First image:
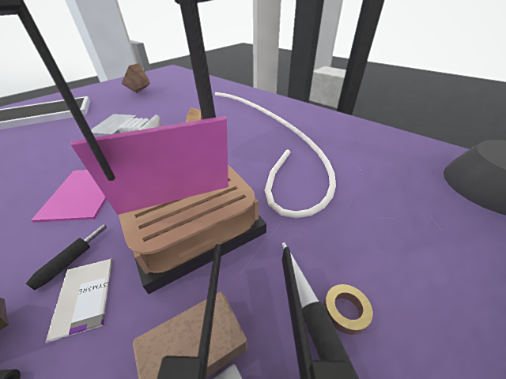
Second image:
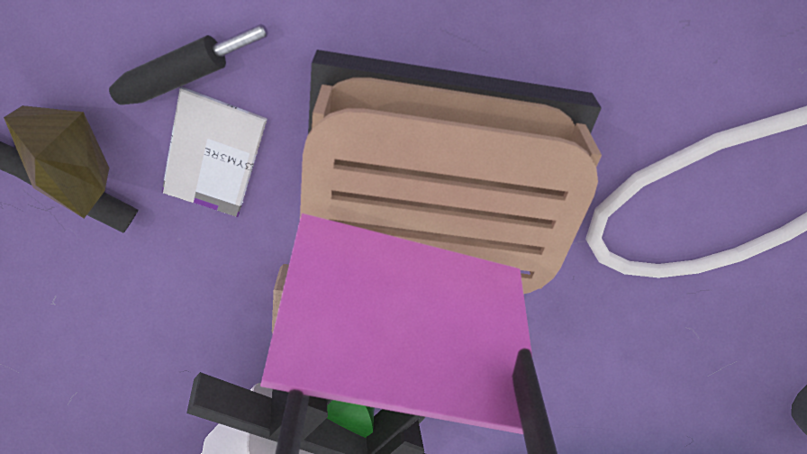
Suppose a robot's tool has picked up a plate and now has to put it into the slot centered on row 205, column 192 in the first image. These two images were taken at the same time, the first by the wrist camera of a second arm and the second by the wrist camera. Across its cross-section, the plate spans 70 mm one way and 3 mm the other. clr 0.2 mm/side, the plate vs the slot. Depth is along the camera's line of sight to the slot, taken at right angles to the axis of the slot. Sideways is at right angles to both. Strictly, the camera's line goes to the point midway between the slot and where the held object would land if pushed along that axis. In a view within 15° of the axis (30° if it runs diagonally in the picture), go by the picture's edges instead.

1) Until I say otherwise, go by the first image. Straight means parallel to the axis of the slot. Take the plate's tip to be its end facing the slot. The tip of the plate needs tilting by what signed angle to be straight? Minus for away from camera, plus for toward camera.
+9°
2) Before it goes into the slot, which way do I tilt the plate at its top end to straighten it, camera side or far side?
Far side
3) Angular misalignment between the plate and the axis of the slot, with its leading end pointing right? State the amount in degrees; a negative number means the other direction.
-1
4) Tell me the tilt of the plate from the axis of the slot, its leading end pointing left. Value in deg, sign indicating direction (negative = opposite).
1
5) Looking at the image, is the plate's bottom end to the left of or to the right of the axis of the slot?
left
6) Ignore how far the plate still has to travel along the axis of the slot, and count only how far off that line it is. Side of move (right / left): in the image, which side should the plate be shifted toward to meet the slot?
Right
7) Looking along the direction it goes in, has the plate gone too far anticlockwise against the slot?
No
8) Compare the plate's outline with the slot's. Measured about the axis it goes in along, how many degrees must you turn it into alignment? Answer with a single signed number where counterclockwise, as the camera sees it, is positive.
+10 degrees
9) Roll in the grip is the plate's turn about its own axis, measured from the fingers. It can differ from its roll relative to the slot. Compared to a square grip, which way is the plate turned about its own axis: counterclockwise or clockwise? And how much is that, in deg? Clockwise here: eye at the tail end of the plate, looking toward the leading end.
16° clockwise
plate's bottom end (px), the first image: (176, 198)
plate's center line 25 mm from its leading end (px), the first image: (167, 170)
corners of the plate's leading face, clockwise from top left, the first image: (117, 211), (226, 184), (228, 187), (117, 215)
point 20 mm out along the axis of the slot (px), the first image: (185, 183)
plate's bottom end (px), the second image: (414, 244)
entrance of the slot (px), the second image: (437, 237)
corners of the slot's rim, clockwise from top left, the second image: (329, 218), (545, 247), (541, 254), (328, 227)
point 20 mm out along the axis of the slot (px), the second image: (440, 281)
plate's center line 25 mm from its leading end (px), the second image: (411, 313)
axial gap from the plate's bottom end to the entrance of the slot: 8.6 mm
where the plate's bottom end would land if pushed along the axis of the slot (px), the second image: (414, 227)
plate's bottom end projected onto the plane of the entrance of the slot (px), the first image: (179, 207)
